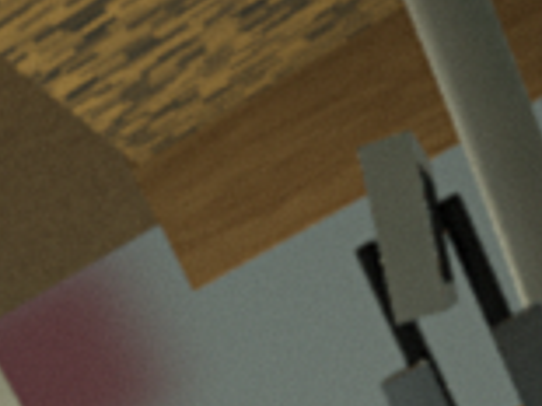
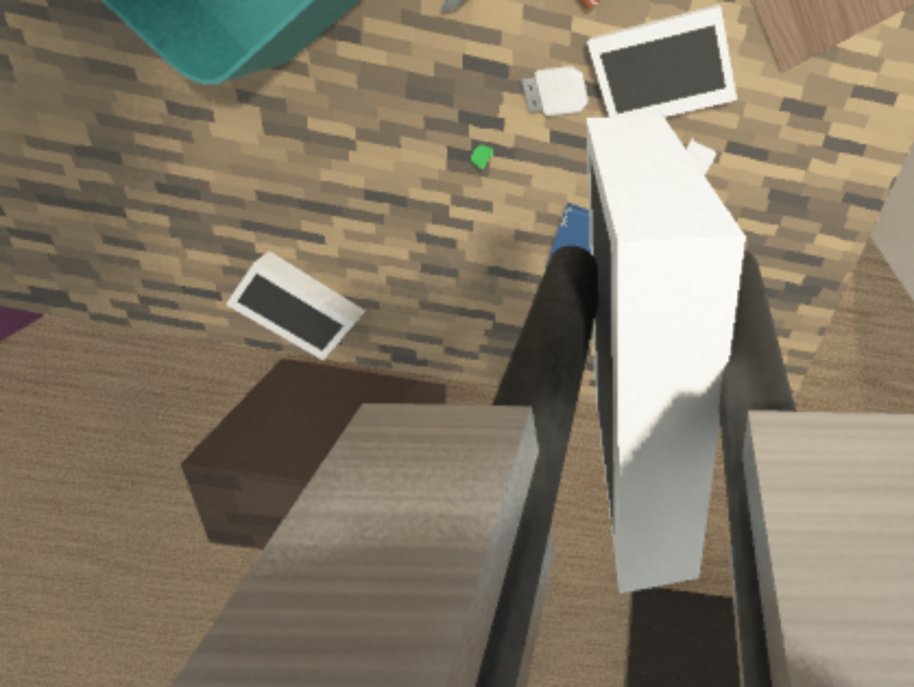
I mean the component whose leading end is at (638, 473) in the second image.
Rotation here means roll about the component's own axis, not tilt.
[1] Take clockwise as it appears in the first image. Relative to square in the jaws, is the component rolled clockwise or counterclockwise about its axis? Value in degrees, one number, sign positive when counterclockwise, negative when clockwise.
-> -12.4
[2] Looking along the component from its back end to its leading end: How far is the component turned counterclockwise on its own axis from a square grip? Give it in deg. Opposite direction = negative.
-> 12.4
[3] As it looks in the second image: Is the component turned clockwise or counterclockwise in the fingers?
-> counterclockwise
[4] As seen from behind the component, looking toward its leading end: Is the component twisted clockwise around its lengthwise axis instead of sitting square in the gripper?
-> no
